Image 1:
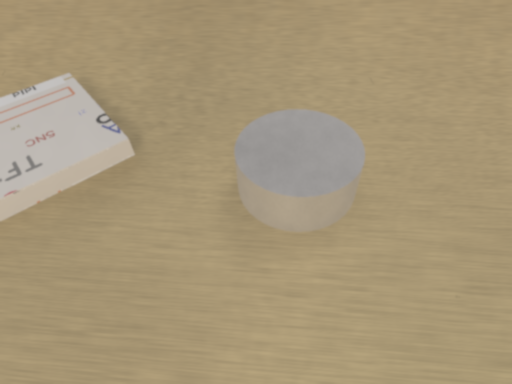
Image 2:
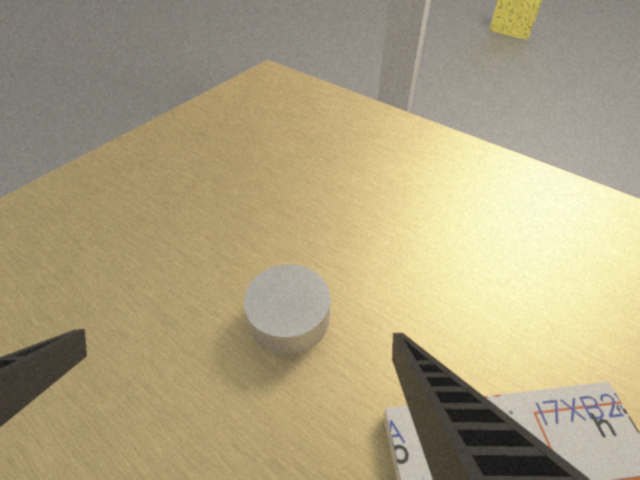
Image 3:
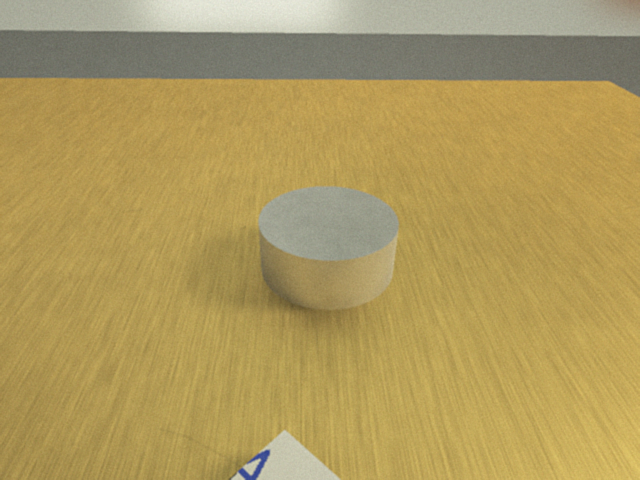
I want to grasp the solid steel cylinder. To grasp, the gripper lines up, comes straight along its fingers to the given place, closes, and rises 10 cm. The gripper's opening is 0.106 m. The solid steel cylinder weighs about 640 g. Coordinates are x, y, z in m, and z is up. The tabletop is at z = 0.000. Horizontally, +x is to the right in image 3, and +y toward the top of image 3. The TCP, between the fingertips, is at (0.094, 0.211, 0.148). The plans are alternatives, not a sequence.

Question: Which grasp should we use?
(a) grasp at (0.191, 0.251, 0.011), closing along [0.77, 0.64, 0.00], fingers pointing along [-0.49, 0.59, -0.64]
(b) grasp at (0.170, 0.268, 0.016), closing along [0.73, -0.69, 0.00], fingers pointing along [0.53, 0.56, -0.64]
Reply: (b)
